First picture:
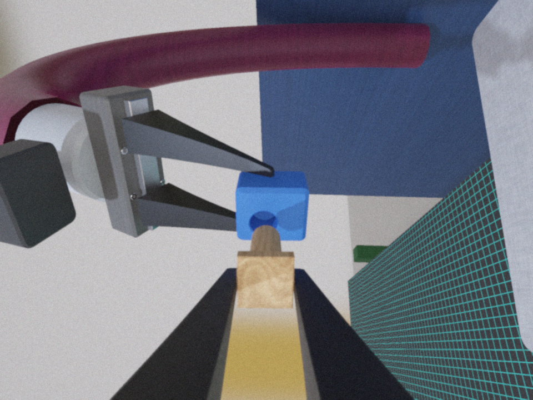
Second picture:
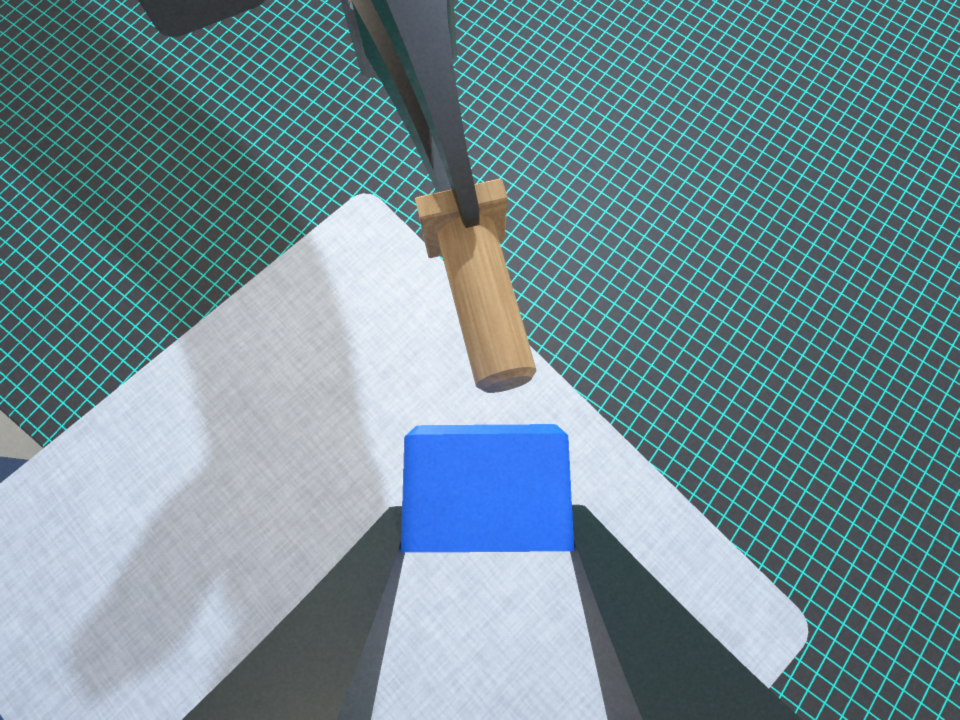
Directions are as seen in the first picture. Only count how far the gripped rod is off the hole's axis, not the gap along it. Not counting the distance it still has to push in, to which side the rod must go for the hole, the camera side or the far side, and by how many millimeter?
To the camera side, 1.0 mm.

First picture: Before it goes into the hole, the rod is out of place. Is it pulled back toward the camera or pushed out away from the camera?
Pushed out

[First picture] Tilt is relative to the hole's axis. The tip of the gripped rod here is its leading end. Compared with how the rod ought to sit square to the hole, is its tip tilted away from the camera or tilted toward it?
Away from the camera

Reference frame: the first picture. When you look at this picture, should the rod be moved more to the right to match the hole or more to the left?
left

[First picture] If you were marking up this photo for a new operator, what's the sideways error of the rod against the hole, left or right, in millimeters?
Right, 1.4 mm

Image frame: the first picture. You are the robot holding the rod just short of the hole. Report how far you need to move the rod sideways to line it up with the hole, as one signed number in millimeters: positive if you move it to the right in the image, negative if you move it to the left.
-1.4 mm
